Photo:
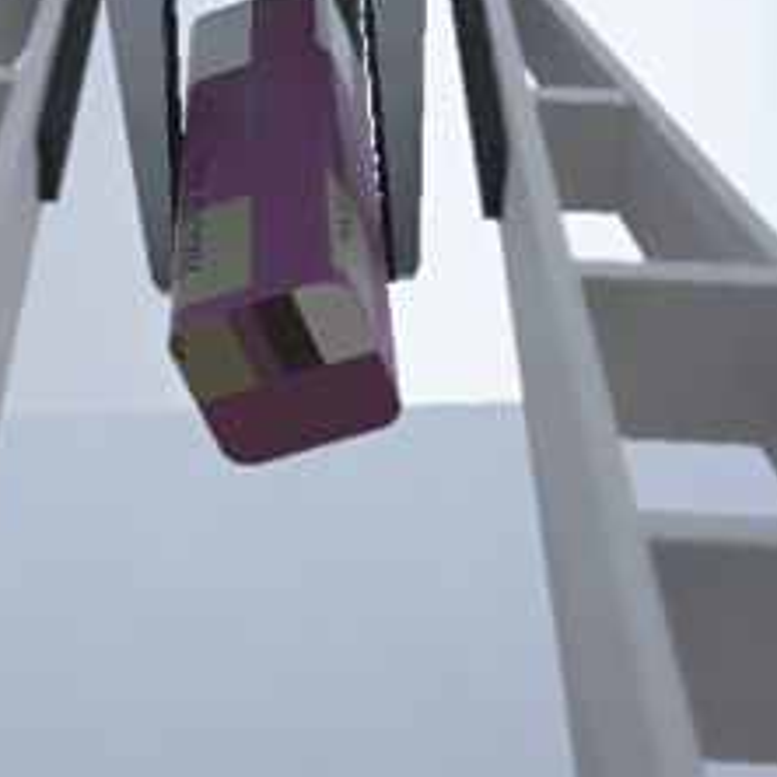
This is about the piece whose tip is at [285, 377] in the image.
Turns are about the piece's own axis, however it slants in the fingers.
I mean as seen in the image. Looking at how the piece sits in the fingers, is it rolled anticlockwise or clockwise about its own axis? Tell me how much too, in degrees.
anticlockwise, 16.4°

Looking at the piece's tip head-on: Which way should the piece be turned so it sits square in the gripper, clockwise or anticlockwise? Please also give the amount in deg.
clockwise, 16.4°
